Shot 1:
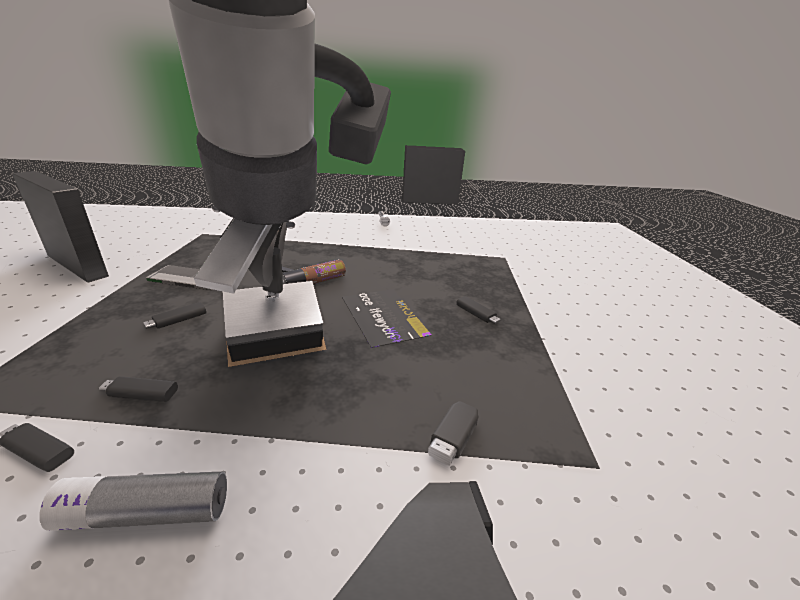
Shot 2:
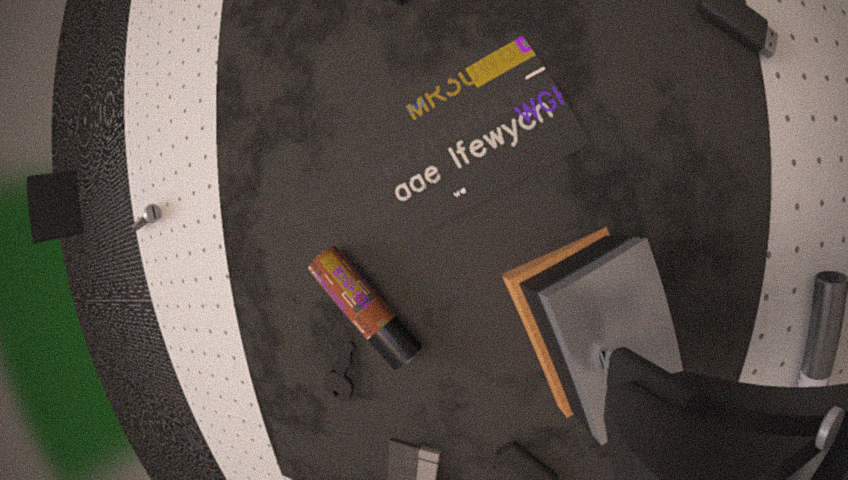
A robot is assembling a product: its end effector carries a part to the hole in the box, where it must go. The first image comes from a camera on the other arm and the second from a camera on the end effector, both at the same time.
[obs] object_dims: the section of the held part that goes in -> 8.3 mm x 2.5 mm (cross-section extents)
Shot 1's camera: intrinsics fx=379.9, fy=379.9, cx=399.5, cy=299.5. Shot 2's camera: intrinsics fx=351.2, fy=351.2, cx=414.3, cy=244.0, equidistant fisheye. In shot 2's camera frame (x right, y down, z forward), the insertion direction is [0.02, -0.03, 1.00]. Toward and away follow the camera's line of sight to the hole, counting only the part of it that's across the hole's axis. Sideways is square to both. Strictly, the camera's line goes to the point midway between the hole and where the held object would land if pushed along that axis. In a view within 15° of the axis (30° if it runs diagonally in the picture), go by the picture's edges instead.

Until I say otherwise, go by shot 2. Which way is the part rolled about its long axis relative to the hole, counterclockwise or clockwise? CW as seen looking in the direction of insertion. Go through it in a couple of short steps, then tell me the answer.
Across its leading end, its midline runs from (606, 372) to (608, 349)
Matched to the hole, that would run from (610, 370) to (604, 351)
So it's rolled about 26° clockwise
So: clockwise

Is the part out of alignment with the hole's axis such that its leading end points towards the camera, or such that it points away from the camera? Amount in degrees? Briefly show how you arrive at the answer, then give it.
If it were straight, the part would be seen about 37° from end-on
It's seen about 36° from end-on
Its back end leans 37 - 36 = 1° towards the camera, so its leading end points away from the camera
So: 1° away

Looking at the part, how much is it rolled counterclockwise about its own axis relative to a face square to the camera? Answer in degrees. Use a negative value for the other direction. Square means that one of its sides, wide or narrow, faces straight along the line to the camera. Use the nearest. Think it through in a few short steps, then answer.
Across its leading end, its midline runs from (606, 372) to (608, 349)
Square to the camera, that would run from (600, 371) to (614, 350)
So it's rolled about 35° counterclockwise
So: 35

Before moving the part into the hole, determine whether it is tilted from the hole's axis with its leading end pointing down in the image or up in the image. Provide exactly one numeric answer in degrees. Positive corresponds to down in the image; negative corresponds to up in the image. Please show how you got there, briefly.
Leading end at (607, 361)
30 mm back along its center line: (657, 396)
If it were straight, that would be at (658, 396)
The difference has a component of 0.6 px down in the image
At about 3.87 px/mm, that's 0.6 / 3.87 = 0.2 mm
Its back end leans asin(0.2 / 30) = 0° that way
So: 0

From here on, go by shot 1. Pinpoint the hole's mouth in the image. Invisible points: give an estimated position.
(272, 296)

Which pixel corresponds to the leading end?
(273, 295)

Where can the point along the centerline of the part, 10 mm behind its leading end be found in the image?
(272, 286)

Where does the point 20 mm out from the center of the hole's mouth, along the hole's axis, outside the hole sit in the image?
(270, 277)

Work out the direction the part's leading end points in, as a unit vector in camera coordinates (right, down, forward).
[-0.19, 0.65, 0.74]

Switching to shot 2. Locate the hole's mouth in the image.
(604, 361)

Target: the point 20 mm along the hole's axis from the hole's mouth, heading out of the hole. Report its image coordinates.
(635, 383)

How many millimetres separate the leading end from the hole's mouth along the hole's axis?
1.6 mm

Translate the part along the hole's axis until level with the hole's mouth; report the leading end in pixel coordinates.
(605, 359)

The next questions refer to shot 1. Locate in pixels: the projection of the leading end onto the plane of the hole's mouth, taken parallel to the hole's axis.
(273, 296)
